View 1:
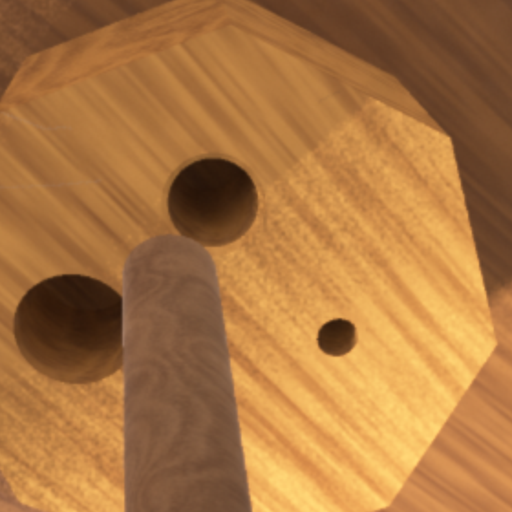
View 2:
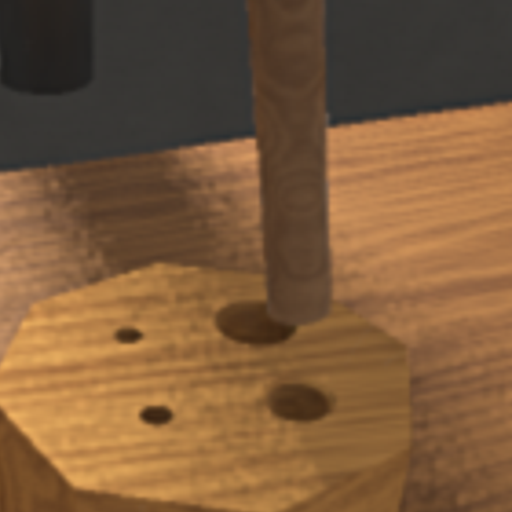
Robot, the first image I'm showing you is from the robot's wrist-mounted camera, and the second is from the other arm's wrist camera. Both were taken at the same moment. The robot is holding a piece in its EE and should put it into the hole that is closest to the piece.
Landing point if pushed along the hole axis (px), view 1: (169, 234)
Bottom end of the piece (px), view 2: (299, 309)
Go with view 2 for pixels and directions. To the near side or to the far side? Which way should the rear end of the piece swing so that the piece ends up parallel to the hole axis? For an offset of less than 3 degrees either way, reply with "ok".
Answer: ok
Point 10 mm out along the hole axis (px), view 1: (215, 221)
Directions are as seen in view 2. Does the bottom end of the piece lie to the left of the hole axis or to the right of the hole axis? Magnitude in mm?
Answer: Left, 2.8 mm
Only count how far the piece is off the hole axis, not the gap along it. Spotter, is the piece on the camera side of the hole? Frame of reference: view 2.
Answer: No
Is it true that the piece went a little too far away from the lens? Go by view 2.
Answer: Yes
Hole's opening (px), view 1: (213, 205)
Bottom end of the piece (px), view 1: (169, 277)
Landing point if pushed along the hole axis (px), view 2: (291, 376)
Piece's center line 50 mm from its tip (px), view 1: (182, 439)
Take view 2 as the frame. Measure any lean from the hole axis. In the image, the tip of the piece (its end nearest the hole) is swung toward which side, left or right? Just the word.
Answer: right
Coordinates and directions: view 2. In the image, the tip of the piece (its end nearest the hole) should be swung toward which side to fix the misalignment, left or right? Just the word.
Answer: left
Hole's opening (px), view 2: (298, 398)
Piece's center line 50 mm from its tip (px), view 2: (291, 143)
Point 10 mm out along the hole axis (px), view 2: (301, 370)
